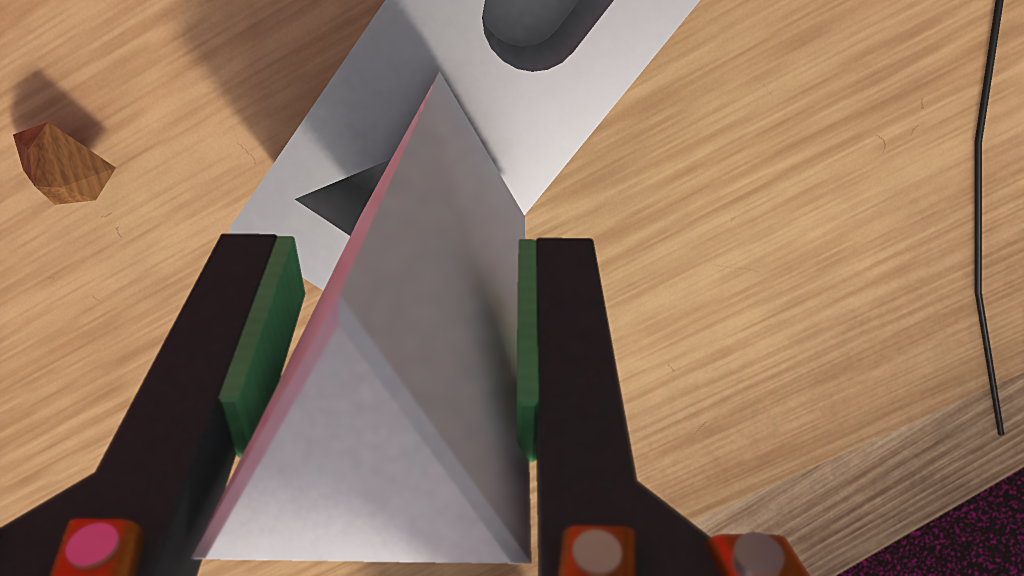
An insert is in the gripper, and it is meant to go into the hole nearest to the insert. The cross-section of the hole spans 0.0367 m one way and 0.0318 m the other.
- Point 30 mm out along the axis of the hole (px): (378, 262)

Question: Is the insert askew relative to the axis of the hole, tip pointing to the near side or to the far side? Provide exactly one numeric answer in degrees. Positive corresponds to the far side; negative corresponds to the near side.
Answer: -1
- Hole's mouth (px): (390, 209)
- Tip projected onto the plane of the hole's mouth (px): (443, 158)
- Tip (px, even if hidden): (442, 167)

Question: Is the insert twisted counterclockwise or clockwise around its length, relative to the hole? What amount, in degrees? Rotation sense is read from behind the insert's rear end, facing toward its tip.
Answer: Counterclockwise, 37°
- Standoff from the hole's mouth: 7 mm
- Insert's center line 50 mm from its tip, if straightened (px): (436, 258)

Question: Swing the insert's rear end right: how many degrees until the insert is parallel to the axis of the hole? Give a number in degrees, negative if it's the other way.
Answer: 3

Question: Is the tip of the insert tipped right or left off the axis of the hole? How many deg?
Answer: Right, 3°
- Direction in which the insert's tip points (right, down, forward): [0.01, -0.42, 0.91]

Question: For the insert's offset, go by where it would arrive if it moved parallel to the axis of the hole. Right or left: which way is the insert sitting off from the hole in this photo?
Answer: right

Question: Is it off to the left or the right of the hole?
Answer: right

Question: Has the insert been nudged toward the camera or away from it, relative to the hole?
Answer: Toward it

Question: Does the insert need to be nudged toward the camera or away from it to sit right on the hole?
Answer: Away from it
